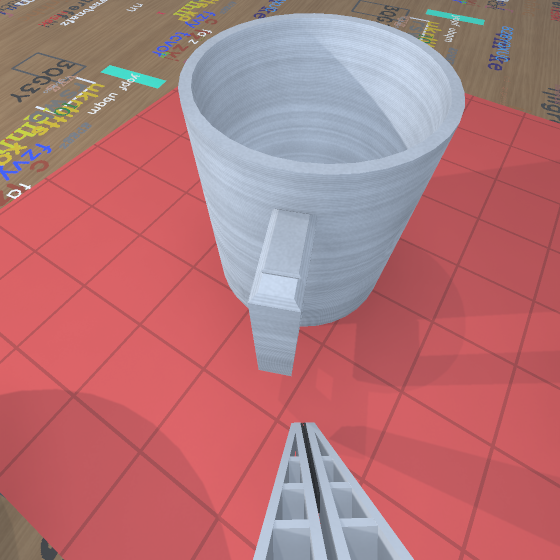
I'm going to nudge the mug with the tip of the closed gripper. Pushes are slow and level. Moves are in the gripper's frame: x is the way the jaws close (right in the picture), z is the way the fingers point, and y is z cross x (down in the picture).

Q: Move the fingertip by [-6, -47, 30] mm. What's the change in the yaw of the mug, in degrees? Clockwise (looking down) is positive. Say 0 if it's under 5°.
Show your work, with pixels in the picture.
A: The push goes from [302, 429] to [283, 294].
In the picture, it goes mostly up.
The center of mass is at [304, 213]. Projected to the push's height, it's at [299, 253].
The push's line passes left of the center of mass.
Pushing up, left of the center of mass, turns it clockwise.
Answer: 8

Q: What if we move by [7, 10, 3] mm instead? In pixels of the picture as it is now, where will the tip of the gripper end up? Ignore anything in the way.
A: [321, 452]

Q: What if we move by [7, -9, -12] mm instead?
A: [326, 419]

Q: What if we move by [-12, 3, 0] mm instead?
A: [270, 436]
